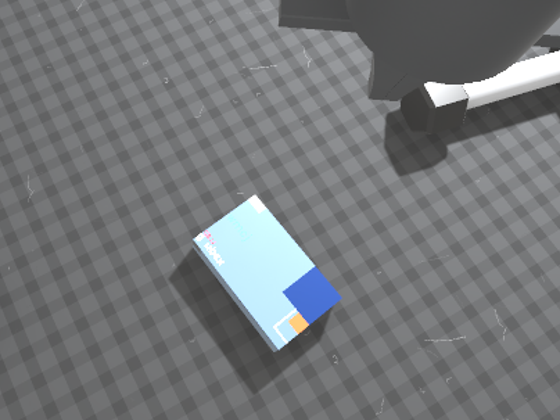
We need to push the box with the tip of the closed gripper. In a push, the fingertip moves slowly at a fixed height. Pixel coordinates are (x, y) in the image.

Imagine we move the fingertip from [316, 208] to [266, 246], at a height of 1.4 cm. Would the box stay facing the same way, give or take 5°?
No
